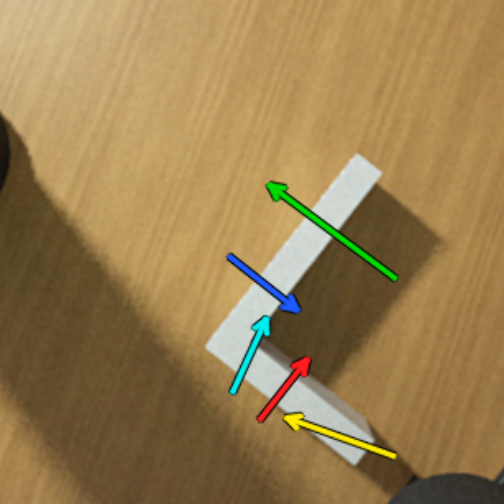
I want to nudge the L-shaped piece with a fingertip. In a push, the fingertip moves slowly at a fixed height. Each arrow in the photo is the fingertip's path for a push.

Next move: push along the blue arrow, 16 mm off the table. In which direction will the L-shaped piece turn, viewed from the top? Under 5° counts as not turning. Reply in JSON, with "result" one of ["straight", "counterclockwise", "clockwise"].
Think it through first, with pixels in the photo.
The push goes from (229, 256) to (297, 309).
In the photo, it goes mostly right.
The center of mass is at (296, 311).
The push's line passes through the center of mass.
Pushing right, through the center of mass, slides it with almost no turn.
Answer: {"result": "straight"}
